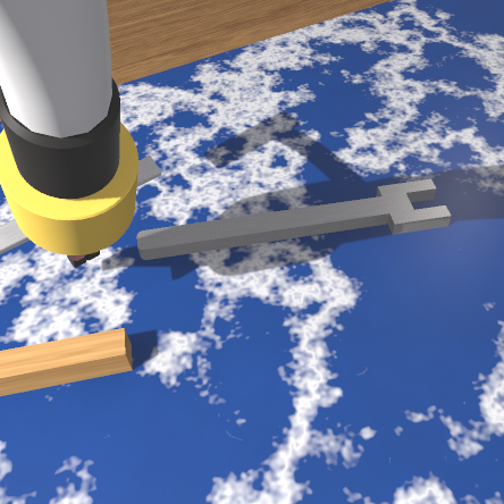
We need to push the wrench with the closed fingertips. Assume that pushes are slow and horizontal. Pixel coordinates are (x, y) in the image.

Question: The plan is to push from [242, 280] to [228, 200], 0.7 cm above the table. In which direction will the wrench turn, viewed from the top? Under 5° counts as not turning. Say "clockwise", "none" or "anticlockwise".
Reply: clockwise
